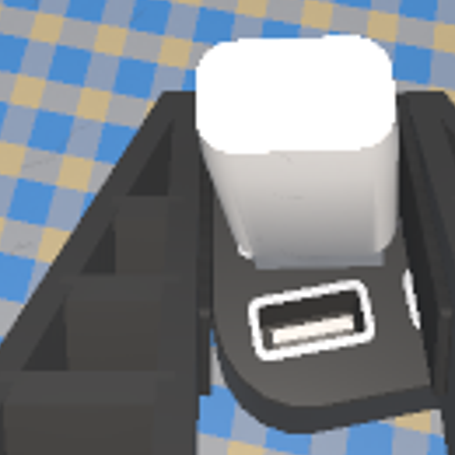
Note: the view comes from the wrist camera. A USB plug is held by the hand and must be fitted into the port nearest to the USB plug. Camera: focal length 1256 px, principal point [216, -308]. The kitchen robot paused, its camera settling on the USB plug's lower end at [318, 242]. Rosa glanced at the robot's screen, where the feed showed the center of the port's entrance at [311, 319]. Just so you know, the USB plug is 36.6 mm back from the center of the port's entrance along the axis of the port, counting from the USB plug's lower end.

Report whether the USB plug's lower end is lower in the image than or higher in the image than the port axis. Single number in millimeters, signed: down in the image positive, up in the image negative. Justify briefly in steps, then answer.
Bottom at [318, 242], port at [311, 319]
Gap along the axis ≈ 36.6 mm
Pushed straight in, it lands at [304, 324]
Its miss has a component of 4.9 px down in the image
Scale that way ≈ 9.31 px/mm
Offset = 4.9 / 9.31 = 0.5 mm
=> +0.5
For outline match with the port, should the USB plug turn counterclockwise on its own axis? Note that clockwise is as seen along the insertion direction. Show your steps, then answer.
Across its bottom, its midline runs from [255, 244] to [381, 241]
Matched to the port, that would run from [256, 255] to [380, 229]
So it's rolled about 10° clockwise
=> Yes
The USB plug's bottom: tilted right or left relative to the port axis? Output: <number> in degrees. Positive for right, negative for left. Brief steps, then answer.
Bottom at [318, 242]
30 mm back along its center line: [302, 144]
If it were straight, that would be at [335, 138]
The difference has a component of 33.6 px left
At about 13.18 px/mm, that's 33.6 / 13.18 = 2.5 mm
Its top leans asin(2.5 / 30) = 5° that way, so its bottom points right
=> +5
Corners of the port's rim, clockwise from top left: [255, 307], [357, 287], [367, 332], [263, 352]
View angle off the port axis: 11 degrees
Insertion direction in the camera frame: [0.02, 0.61, 0.79]
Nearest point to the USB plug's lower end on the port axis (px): [326, 236]
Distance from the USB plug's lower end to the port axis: 1.0 mm
